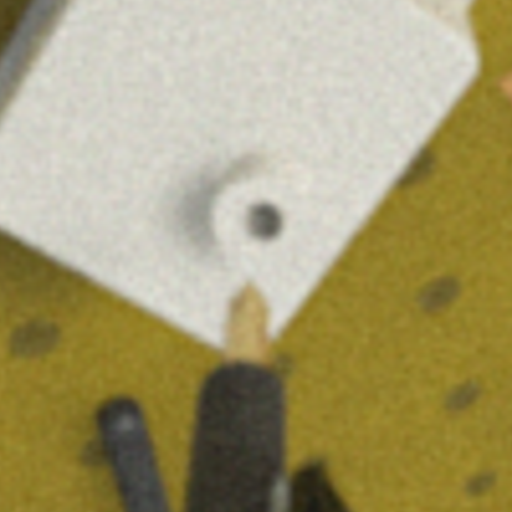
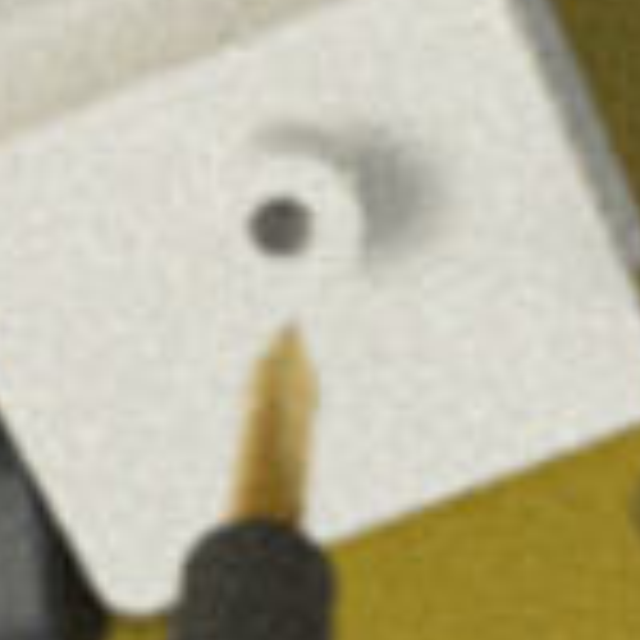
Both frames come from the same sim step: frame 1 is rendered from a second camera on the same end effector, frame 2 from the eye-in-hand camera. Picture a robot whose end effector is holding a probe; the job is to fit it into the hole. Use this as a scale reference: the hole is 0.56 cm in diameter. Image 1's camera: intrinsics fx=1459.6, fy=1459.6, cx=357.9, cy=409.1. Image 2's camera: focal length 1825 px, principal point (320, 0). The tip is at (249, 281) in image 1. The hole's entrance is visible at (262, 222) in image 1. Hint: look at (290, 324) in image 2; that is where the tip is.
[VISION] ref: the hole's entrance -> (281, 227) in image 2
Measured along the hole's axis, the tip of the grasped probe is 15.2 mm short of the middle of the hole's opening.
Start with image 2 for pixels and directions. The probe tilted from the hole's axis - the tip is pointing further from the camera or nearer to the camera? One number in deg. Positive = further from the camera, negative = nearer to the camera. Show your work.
Tip at (290, 324)
30 mm back along its center line: (255, 605)
If it were straight, that would be at (287, 577)
The difference has a component of 29.4 px further from the camera
At about 15.37 px/mm, that's 29.4 / 15.37 = 1.9 mm
Its rear end leans asin(1.9 / 30) = 4° that way, so its tip points nearer to the camera
So: -4

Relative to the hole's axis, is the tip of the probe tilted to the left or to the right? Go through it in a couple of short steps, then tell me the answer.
Tip at (290, 324)
30 mm back along its center line: (255, 605)
If it were straight, that would be at (287, 577)
The difference has a component of 31.7 px to the left
At about 17.93 px/mm, that's 31.7 / 17.93 = 1.8 mm
Its rear end leans asin(1.8 / 30) = 3° that way, so its tip points to the right
So: Right
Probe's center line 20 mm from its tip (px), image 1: (244, 362)
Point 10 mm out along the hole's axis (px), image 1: (259, 260)
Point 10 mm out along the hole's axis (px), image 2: (280, 284)
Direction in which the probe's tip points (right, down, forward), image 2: [0.05, -0.36, 0.93]
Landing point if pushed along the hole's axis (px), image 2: (291, 234)
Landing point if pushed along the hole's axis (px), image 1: (255, 221)

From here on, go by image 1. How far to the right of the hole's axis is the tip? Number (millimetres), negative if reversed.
-0.9
